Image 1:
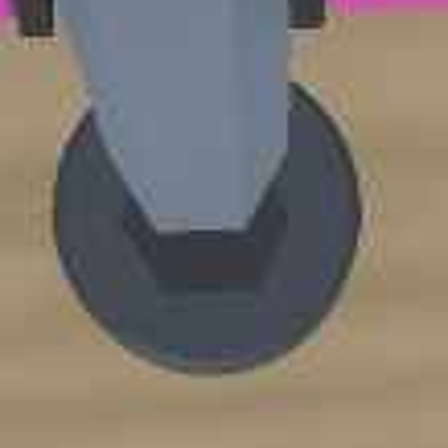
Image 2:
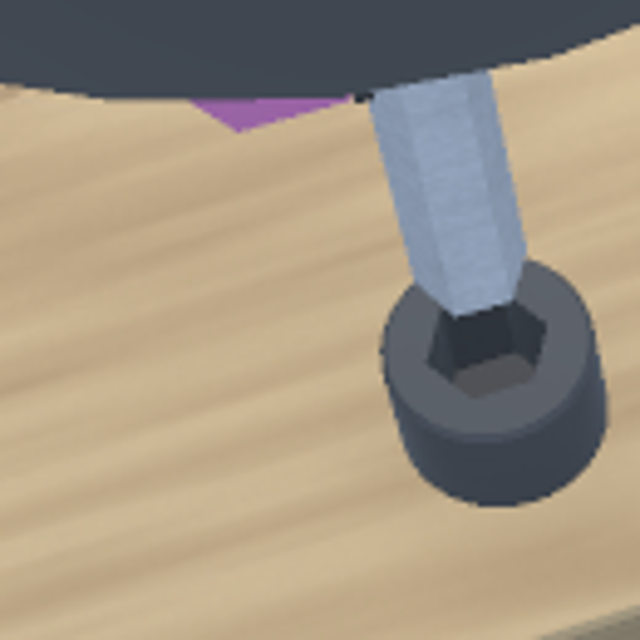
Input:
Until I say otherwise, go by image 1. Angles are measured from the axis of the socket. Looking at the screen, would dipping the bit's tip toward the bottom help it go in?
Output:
No
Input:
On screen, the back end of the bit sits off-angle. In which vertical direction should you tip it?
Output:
Down
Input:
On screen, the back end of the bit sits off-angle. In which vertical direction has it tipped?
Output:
Up
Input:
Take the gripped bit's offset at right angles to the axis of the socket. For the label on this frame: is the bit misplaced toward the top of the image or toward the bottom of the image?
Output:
Top
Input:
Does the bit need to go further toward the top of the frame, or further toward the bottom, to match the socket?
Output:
Further toward the bottom
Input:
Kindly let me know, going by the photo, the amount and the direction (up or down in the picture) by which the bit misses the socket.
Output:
Up, 1.3 mm
